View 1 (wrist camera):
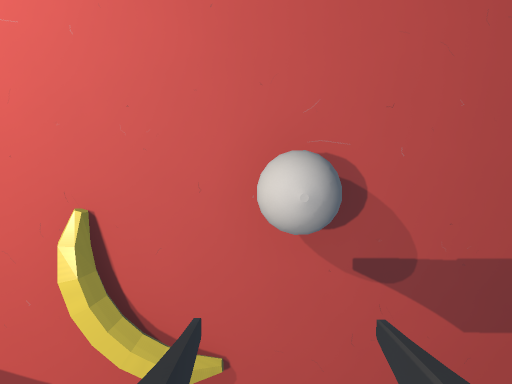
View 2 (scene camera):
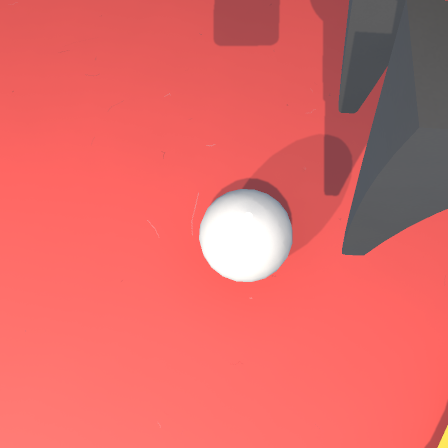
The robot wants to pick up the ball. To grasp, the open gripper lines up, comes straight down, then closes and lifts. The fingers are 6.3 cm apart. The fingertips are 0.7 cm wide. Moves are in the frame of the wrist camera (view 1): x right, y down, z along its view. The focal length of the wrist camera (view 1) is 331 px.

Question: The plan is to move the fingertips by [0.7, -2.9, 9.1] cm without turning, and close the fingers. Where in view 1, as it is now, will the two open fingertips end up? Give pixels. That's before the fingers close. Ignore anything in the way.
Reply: [236, 223] and [335, 223]

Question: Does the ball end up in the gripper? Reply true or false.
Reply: false
